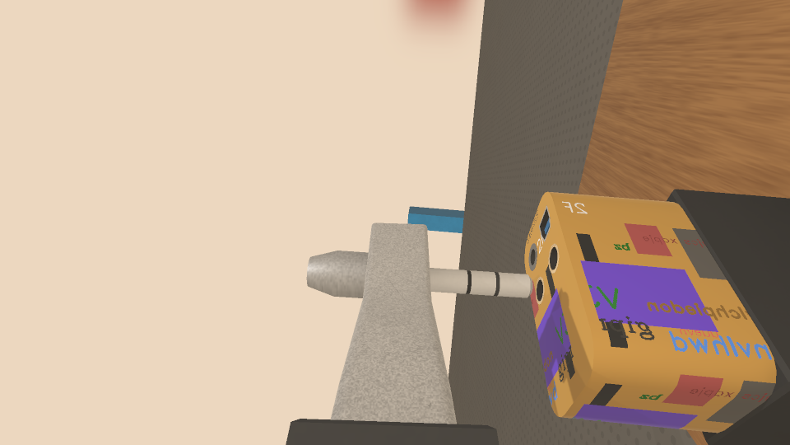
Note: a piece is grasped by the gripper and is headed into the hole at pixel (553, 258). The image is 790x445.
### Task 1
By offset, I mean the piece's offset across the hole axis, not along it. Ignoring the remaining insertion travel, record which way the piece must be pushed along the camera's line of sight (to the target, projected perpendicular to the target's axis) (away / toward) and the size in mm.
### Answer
Away, 14.7 mm

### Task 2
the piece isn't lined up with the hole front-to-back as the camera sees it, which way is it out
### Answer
forward, toward the camera

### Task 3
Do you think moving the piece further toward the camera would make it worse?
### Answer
Yes

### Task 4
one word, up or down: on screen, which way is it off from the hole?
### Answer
down

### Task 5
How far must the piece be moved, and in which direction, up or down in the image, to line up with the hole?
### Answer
8.5 mm up

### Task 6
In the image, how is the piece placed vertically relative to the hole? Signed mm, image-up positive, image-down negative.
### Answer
-8.5 mm

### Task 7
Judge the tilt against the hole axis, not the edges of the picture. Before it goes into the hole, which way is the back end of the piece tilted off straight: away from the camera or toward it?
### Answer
The back end is tilted 3° toward the camera.
